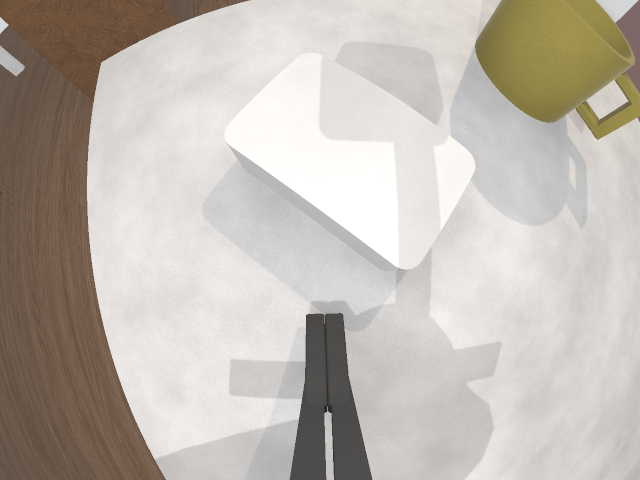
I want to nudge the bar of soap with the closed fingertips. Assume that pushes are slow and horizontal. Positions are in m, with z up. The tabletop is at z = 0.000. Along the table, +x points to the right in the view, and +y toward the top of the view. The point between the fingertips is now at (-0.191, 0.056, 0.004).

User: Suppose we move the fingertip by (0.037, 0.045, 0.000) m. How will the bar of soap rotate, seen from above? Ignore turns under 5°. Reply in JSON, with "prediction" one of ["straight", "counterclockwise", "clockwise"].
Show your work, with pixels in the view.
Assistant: The push goes from (324, 319) to (405, 217).
In the view, it goes mostly up.
The center of mass is at (350, 156). Projected to the push's height, it's at (348, 164).
The push's line passes right of the center of mass.
Pushing up, right of the center of mass, turns it counterclockwise.
Answer: {"prediction": "counterclockwise"}
